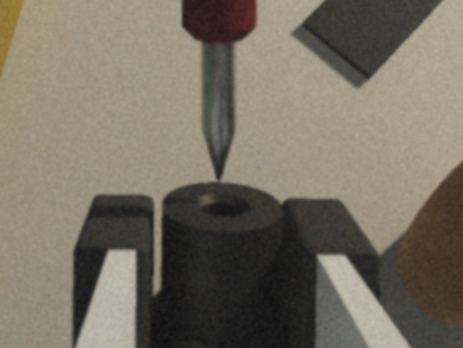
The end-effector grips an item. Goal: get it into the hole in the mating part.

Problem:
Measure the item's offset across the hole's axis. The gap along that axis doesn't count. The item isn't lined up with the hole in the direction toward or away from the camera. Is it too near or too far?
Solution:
Too far

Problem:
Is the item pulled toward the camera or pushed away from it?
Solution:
pushed

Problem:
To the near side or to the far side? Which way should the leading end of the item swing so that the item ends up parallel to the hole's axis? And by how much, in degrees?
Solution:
1° to the far side

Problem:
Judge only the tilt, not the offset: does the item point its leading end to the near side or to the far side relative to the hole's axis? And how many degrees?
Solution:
1° to the near side

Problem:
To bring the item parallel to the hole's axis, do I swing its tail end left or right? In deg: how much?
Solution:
1° right

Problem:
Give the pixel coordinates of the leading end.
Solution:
(218, 179)

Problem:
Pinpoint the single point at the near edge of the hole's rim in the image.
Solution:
(221, 213)

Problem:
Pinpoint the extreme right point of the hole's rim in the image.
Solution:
(243, 205)

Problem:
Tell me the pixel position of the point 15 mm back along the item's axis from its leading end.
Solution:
(218, 82)

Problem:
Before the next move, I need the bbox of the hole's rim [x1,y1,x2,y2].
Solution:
[200, 196, 243, 213]

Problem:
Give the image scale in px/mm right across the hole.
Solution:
6.6

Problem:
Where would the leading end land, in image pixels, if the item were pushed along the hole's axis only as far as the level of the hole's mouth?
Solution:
(218, 201)

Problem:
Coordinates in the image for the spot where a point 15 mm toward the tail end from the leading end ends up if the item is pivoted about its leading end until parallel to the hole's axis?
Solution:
(221, 83)
